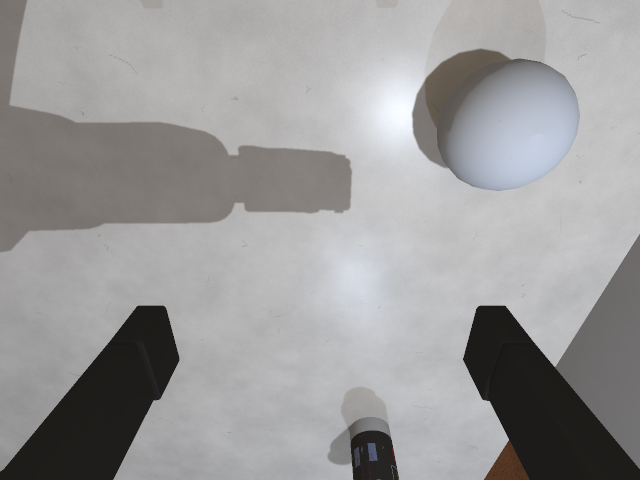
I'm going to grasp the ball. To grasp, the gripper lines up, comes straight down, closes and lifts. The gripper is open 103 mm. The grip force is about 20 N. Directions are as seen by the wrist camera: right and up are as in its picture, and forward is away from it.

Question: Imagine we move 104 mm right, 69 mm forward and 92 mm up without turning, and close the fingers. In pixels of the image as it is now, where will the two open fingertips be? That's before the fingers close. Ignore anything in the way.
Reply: (414, 134) and (600, 133)

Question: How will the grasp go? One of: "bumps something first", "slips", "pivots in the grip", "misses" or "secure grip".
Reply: secure grip
